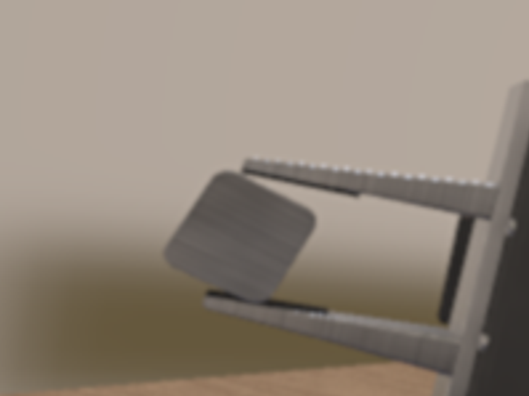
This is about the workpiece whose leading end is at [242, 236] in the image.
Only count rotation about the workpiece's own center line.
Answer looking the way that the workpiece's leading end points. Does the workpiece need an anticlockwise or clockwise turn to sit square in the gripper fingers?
clockwise
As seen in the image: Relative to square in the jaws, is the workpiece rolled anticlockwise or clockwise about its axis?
clockwise
